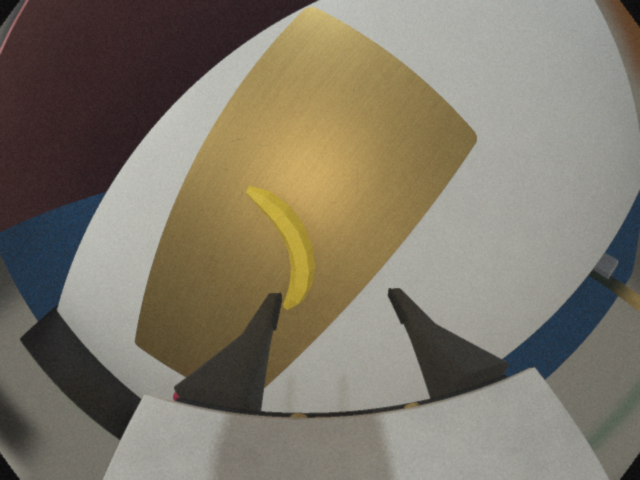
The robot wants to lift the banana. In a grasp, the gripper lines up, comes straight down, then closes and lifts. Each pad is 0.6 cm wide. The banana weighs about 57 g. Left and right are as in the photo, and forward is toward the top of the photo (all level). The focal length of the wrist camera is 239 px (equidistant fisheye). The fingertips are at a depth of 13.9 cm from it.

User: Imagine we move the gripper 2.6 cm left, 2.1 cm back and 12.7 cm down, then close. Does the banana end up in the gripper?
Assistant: Yes.

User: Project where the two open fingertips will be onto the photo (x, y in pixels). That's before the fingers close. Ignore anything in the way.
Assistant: (273, 248) and (330, 247)
